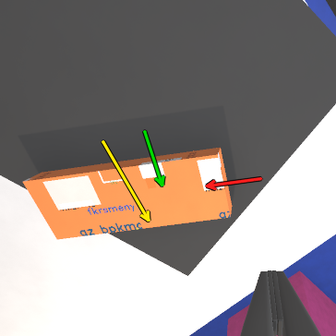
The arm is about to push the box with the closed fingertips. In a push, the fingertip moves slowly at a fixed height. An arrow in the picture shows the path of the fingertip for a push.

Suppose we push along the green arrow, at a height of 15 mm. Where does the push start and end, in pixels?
From (144, 131) to (162, 184)

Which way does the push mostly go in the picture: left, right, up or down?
down

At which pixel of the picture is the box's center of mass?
(136, 194)

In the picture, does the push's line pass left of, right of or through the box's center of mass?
Right of it

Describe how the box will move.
It slides, and turns clockwise by about 15° (seen from above).
